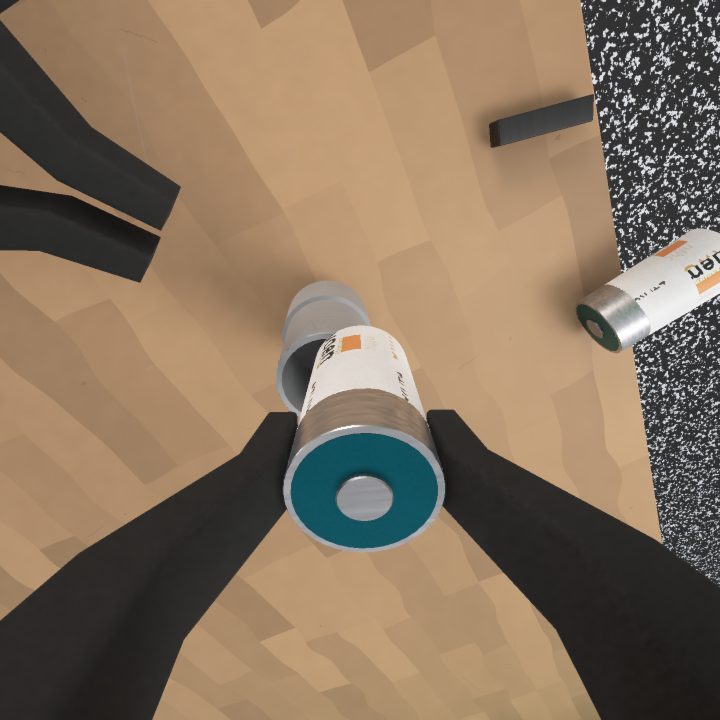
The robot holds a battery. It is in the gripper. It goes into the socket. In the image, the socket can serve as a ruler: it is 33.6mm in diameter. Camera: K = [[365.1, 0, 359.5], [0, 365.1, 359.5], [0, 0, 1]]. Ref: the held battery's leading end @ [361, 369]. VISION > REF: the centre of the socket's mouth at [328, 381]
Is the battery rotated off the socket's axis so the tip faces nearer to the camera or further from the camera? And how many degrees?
3° further

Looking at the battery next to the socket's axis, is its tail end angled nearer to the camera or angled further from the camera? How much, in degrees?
3° nearer

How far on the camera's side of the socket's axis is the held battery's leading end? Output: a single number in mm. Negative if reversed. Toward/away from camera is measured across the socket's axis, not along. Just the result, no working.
4.8

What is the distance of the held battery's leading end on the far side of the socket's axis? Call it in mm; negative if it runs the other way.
-4.8

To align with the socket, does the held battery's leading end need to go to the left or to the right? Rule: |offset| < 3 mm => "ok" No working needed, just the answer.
Left

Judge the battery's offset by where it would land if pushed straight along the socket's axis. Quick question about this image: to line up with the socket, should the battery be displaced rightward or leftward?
It should be displaced leftward.
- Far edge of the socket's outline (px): [332, 419]
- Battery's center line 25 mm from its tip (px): [362, 405]
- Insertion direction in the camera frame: [-0.08, -0.43, 0.90]
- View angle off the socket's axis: 29°
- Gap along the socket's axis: 2.5 mm
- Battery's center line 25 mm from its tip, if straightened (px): [368, 408]
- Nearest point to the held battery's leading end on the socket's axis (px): [328, 384]
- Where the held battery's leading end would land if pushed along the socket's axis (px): [360, 366]
